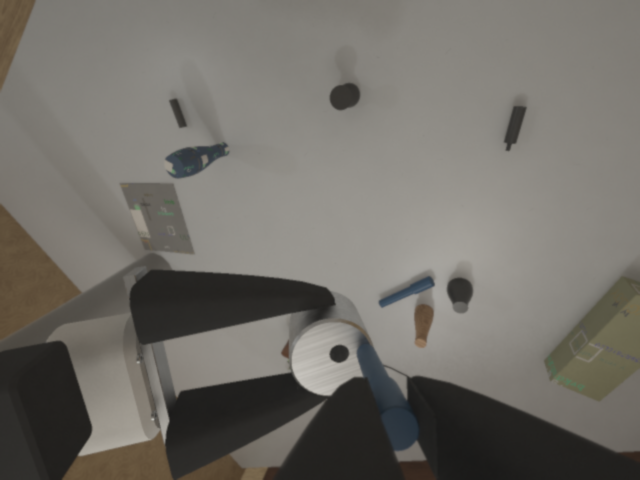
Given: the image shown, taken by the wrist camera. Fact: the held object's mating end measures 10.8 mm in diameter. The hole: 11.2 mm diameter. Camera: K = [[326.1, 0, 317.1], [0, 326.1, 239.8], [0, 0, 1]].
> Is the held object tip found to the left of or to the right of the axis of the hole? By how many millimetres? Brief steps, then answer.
Tip at x=366, y=353, hole at x=339, y=353
Gap along the axis ≈ 1.7 mm
Pushed straight in, it lands at x=365, y=352
Its miss has a component of 25.3 px to the right
Scale that way ≈ 1.83 px/mm
Offset = 25.3 / 1.83 = 13.8 mm
Answer: right, 13.8 mm
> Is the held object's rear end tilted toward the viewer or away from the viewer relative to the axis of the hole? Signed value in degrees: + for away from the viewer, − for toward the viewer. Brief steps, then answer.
If it were straight, the held object would be seen about 34° from end-on
It's seen about 18° from end-on
Its rear end leans 34 - 18 = 16° toward the viewer, so its tip points away from the viewer
Answer: -16
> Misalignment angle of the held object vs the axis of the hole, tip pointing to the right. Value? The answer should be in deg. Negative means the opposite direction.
1
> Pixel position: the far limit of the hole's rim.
x=342, y=362
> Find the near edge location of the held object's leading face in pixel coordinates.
x=363, y=344
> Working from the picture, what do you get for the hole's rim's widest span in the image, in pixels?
20 px
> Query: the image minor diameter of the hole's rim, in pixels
18 px
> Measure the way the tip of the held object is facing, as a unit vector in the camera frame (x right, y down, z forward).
[0.02, 0.04, 1.00]
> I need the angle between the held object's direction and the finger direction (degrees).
0 degrees
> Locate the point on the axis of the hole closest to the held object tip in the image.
x=339, y=355
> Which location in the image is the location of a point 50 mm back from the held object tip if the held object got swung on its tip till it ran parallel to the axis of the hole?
x=394, y=424
